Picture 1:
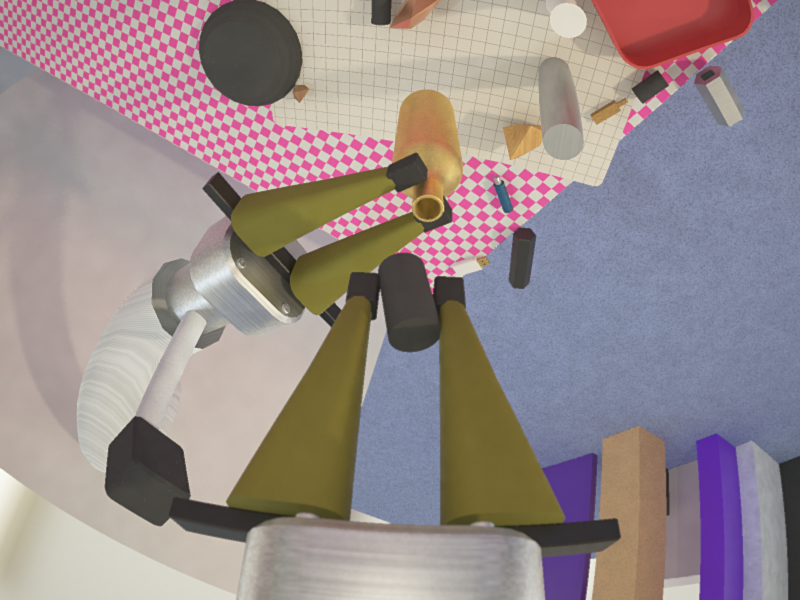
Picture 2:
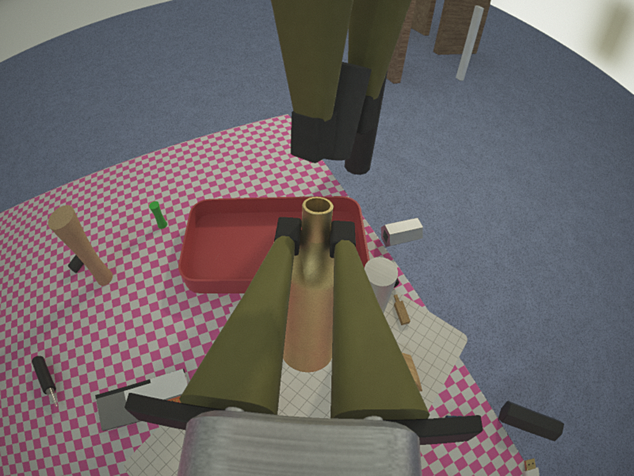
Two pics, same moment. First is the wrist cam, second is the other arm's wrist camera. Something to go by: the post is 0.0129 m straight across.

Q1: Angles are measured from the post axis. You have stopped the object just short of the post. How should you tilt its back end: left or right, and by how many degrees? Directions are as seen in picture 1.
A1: Left, 10°
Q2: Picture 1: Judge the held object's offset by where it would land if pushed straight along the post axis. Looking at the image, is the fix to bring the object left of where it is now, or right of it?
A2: The fix is to bring it right.
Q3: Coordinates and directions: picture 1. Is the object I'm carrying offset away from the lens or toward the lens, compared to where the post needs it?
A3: It's offset away from the lens.
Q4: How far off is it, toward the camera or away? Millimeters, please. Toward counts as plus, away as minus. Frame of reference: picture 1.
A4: -7.1 mm
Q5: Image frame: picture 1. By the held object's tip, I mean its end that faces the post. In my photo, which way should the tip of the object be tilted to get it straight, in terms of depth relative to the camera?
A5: Away from the camera
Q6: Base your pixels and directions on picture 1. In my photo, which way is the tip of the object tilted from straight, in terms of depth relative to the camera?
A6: Toward the camera
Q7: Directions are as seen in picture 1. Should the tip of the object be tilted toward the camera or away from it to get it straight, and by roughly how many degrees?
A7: Away from the camera, 2°
